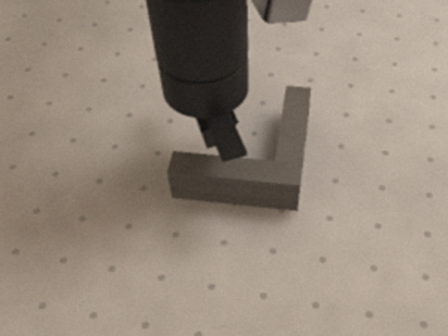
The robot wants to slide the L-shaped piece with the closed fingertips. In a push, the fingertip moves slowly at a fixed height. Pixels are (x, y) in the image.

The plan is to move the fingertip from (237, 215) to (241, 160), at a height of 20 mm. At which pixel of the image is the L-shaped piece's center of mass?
(262, 160)

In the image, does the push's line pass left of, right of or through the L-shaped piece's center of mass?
Left of it

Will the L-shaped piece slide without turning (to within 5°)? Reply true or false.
false
